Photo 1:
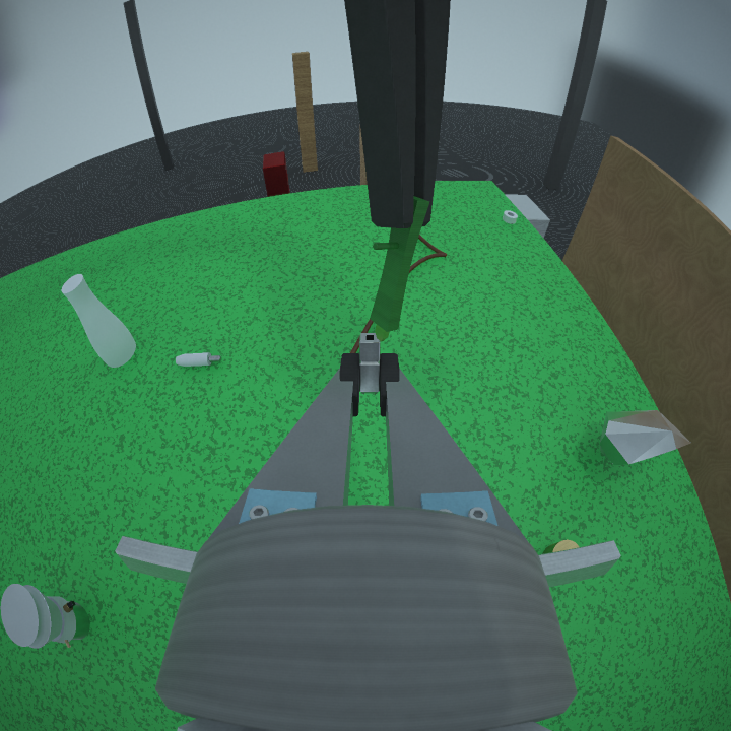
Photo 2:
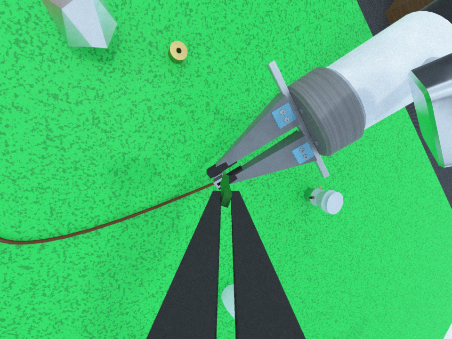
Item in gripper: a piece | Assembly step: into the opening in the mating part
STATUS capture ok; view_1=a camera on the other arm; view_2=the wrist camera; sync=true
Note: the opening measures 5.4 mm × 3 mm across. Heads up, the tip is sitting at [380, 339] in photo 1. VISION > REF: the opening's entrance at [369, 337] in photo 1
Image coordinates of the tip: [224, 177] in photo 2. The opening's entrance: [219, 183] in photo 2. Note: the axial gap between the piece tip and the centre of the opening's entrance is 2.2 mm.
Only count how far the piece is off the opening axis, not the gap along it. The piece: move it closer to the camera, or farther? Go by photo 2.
Farther
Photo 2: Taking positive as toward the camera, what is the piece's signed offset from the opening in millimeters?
+7.7 mm
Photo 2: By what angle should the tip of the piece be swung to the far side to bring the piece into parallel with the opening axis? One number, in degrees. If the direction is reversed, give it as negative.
-13.1
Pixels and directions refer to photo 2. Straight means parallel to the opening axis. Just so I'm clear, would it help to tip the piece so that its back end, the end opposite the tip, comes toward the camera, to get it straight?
No
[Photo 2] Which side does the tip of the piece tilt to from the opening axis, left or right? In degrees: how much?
1.1° left
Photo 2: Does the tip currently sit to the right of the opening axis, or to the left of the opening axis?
Right
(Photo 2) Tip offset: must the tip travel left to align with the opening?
Yes
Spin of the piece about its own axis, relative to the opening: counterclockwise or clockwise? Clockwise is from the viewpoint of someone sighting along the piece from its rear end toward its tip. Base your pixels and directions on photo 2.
Counterclockwise
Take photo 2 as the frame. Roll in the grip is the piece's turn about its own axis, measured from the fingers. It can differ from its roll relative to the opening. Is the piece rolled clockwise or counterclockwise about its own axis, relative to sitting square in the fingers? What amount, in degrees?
Can't tell exactly from this view: somewhere between 35.0° clockwise and 5.0° clockwise. A closer look or another angle would help.
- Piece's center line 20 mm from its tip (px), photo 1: [391, 291]
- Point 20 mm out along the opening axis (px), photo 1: [370, 288]
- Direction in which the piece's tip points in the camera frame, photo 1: [-0.17, 0.81, 0.56]
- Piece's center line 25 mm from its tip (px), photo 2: [225, 186]
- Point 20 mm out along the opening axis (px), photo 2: [219, 195]
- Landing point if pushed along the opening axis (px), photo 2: [224, 176]
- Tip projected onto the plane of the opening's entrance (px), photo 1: [380, 345]
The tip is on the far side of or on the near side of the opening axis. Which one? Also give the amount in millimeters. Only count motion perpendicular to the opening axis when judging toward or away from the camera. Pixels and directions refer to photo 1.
7.9 mm to the near side
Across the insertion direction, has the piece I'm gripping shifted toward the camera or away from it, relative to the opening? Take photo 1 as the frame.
It has shifted toward the camera.
